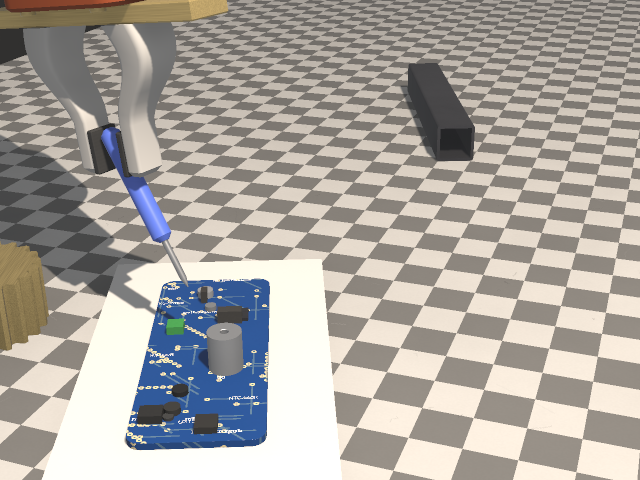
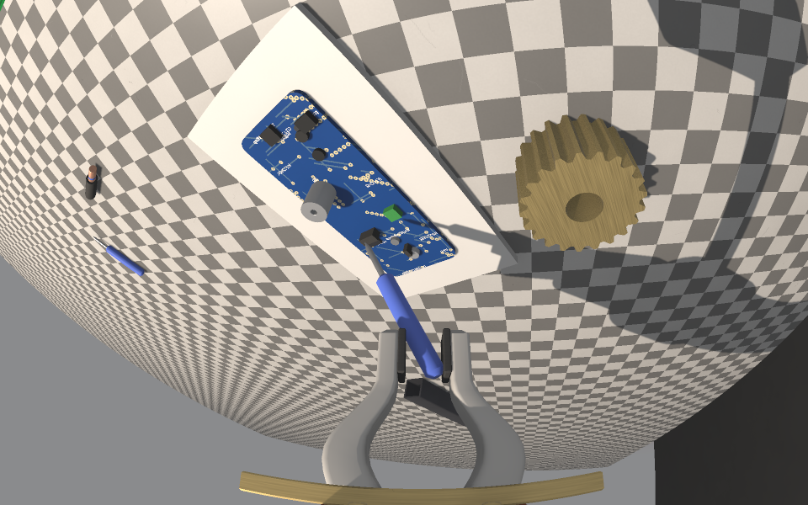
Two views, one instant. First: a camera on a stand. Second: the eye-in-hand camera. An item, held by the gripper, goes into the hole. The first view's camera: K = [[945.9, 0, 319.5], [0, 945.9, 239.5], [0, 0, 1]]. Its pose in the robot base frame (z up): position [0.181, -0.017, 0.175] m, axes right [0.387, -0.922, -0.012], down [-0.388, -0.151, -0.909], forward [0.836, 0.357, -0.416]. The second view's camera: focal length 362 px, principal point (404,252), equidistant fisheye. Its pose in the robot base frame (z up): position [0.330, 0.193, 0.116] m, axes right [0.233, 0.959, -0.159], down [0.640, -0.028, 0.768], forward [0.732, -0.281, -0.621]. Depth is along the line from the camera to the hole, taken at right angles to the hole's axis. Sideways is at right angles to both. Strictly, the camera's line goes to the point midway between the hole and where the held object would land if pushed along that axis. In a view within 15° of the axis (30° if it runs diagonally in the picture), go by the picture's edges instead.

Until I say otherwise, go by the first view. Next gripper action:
Tilt the item's rear end 23° right and 27° to the near side, pivoting on its tip. Move the item 10.9 mm right and 21.3 mm to the near side. Then slide it straight in.
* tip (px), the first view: (188,287)
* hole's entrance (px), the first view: (224,331)
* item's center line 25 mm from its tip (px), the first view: (154,221)
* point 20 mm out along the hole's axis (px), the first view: (220,276)
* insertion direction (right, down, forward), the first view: [0.01, 0.91, 0.42]
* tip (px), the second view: (365,242)
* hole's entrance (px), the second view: (313,212)
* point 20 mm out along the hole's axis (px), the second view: (297,250)
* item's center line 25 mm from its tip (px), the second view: (391,291)
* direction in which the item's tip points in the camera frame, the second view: [-0.43, -0.72, 0.55]
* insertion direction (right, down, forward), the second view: [0.16, -0.77, 0.62]
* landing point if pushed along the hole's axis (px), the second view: (368,231)
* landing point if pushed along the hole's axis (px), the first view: (189,303)
